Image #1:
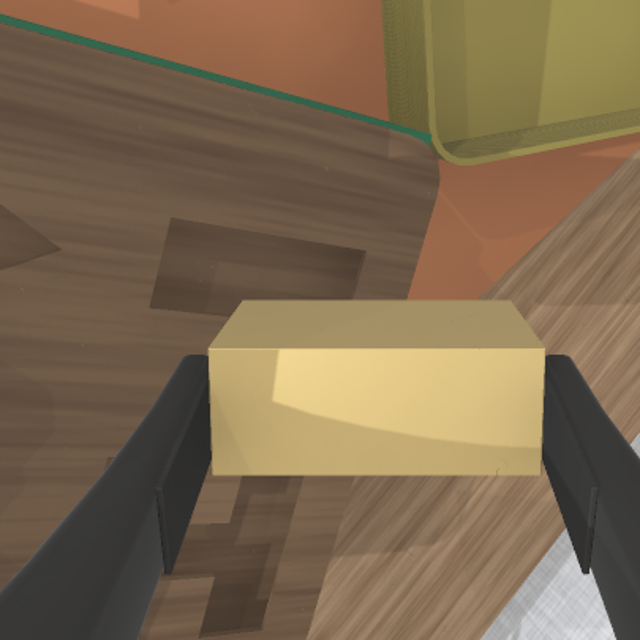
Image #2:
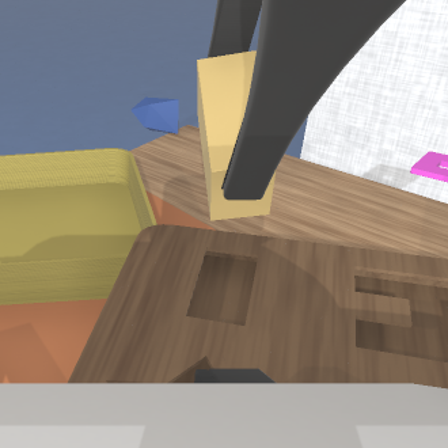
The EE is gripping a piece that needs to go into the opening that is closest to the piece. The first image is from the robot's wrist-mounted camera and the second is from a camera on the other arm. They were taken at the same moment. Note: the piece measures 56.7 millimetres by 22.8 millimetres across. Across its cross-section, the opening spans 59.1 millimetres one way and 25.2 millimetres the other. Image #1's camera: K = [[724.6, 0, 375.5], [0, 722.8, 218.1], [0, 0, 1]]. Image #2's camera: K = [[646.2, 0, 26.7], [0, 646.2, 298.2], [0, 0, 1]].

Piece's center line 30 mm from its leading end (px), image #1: (376, 406)

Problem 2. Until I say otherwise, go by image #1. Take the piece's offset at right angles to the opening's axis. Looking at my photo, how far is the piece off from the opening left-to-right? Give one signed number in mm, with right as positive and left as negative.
+6 mm

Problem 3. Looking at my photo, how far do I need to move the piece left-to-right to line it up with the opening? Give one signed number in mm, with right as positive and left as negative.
-6 mm
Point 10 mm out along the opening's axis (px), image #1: (276, 289)

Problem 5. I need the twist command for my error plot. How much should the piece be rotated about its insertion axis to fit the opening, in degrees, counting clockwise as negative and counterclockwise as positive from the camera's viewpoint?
-16°
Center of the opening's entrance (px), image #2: (224, 283)
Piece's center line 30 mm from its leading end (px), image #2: (234, 113)

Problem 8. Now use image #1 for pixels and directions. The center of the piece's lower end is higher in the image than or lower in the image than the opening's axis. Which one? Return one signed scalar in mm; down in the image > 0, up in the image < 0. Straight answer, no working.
-2

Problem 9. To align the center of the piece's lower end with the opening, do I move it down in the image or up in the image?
Down

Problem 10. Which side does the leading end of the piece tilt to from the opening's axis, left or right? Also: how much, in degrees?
Right, 26°

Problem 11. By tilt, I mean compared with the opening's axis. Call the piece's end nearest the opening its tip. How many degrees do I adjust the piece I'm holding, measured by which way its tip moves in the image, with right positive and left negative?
-26°
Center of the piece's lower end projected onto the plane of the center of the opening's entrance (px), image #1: (283, 266)
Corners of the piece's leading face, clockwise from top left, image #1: (243, 299), (510, 299), (507, 402), (245, 402)
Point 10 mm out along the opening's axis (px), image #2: (226, 265)
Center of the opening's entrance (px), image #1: (264, 277)
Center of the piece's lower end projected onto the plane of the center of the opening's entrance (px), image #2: (217, 276)
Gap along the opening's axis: 59 mm
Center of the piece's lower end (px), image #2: (231, 162)
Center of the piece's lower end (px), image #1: (376, 351)

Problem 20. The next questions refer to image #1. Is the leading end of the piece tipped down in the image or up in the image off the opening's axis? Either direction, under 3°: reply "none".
Down

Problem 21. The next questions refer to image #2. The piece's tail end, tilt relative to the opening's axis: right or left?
Left
